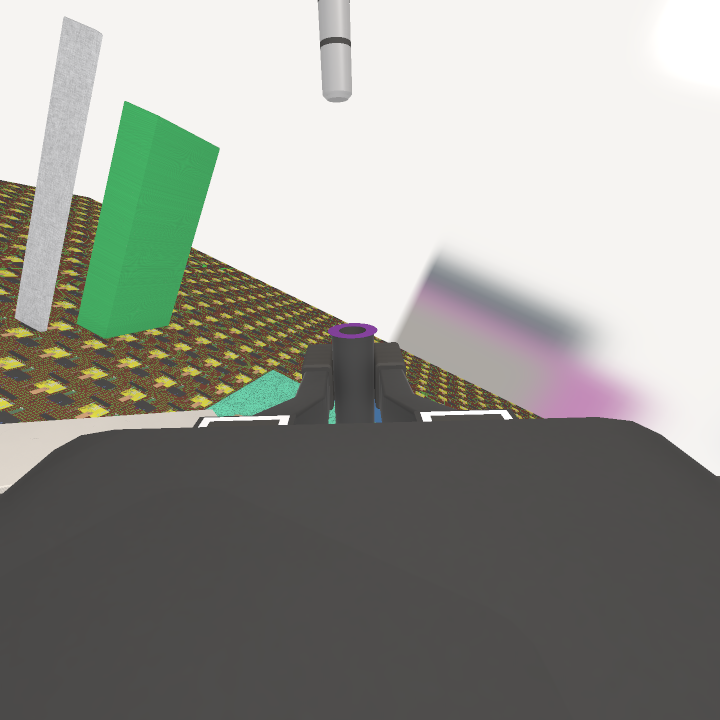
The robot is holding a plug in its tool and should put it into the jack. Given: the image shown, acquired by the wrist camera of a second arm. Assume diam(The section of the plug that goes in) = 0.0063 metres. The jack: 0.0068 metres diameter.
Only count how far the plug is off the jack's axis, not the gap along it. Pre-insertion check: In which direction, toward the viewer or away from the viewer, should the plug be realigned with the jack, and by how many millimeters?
Toward the viewer, 5 mm
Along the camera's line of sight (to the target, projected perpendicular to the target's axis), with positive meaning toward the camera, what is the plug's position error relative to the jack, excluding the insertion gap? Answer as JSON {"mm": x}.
{"mm": -5}
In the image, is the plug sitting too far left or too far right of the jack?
Left
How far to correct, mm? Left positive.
-2 mm
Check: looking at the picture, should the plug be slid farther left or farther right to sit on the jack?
Farther right
